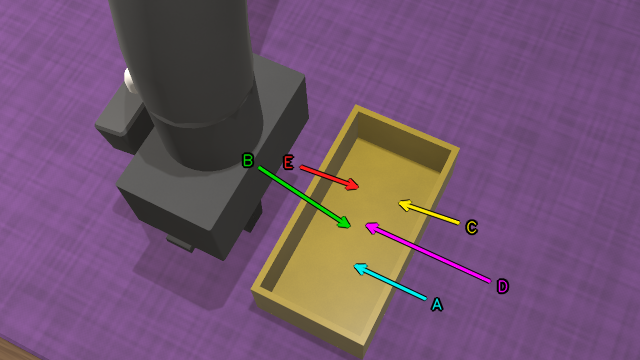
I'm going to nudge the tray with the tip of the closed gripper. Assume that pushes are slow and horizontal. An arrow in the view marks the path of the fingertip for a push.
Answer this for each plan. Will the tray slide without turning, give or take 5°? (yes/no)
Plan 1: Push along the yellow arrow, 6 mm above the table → no
